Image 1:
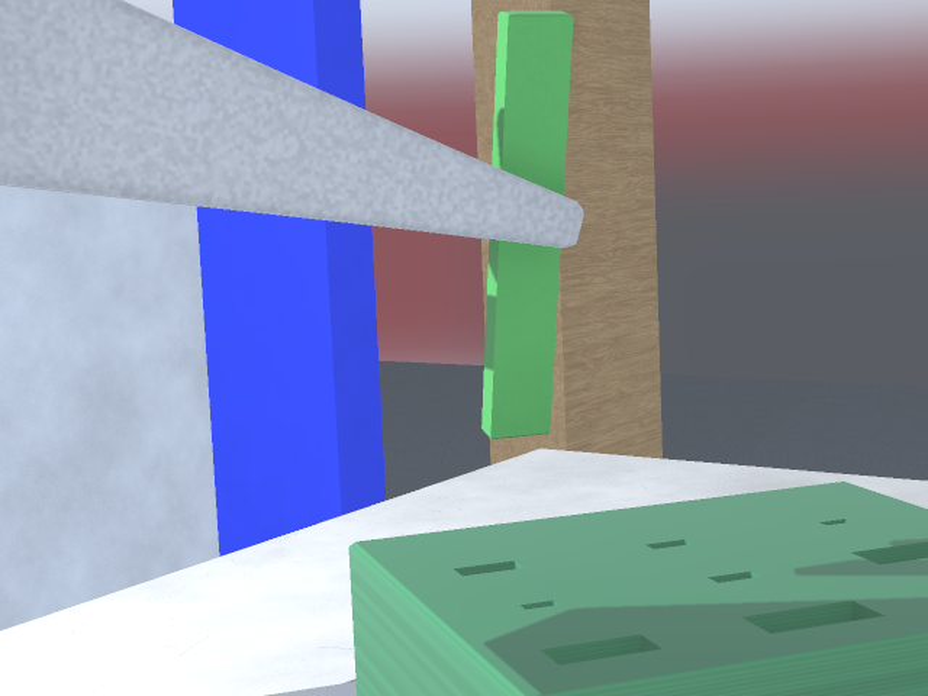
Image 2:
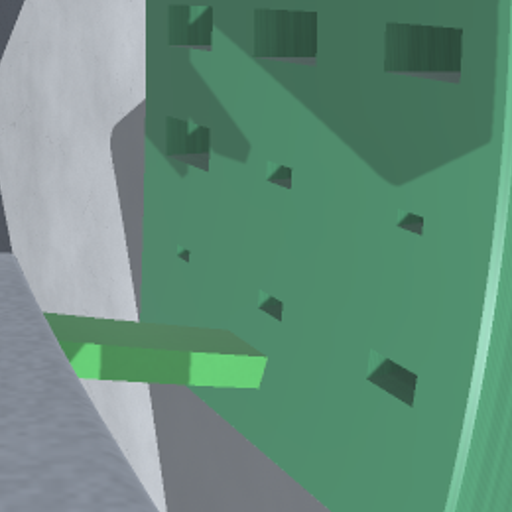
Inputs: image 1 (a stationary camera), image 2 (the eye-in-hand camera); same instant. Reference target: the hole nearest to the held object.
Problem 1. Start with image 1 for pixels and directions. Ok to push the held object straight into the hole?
Not yet. Swing the held object's tail end 5° to the left and 12° away from the viewer, pivoting on its leading end. Move the held object 0.55 cm to the left and 0.45 cm away from the viewer. Then push it straight in.
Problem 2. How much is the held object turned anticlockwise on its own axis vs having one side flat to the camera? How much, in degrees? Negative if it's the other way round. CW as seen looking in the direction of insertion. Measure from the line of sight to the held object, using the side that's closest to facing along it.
22
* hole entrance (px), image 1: (488, 568)
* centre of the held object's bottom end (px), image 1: (515, 432)
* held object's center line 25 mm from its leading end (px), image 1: (522, 287)
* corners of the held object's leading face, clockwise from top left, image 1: (484, 431), (538, 426), (546, 434), (492, 439)
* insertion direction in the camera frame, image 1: [0.04, 0.99, 0.12]
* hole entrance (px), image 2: (390, 377)
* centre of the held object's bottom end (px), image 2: (245, 358)
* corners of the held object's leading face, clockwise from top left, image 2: (231, 333), (267, 359), (260, 384), (224, 357)
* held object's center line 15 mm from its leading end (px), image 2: (149, 351)
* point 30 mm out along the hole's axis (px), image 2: (216, 417)
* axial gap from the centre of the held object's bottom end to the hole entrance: 2.40 cm
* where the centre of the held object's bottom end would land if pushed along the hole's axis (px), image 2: (380, 331)
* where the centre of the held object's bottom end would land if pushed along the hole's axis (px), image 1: (521, 574)
